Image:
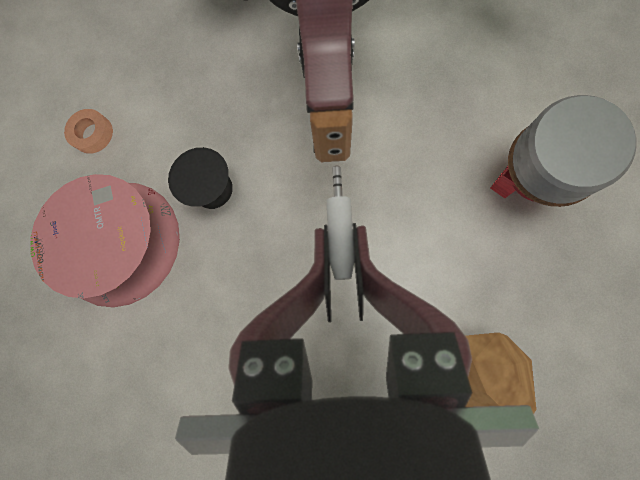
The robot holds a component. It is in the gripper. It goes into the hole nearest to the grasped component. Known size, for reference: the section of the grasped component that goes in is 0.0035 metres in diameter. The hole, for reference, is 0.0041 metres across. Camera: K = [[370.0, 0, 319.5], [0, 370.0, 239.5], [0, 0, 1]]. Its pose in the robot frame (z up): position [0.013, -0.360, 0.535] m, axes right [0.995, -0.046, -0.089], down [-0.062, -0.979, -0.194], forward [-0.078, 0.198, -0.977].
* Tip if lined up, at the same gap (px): (335, 164)

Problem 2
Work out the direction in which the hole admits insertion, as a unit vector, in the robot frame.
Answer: [0.00, 1.00, -0.01]
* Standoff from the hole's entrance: 5.5 mm
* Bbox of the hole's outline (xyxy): [329, 149, 340, 153]

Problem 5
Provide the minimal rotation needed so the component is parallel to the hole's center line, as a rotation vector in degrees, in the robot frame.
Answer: [0, 0, 0]

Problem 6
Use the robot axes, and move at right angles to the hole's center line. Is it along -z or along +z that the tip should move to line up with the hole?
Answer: +z
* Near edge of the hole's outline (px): (334, 149)
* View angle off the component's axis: 67 deg
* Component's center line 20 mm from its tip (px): (339, 214)

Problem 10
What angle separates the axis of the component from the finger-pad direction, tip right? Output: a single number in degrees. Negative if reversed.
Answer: 0

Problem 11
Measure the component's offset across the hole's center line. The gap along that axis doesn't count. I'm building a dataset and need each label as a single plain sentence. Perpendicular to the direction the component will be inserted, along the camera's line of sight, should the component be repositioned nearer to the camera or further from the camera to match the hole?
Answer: It should be repositioned nearer to the camera.

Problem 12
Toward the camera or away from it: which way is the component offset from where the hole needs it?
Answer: Away
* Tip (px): (336, 166)
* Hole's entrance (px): (334, 151)
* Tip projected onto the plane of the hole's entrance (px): (335, 154)

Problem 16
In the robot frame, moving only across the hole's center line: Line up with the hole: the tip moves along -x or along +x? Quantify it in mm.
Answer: 0.2 mm -x
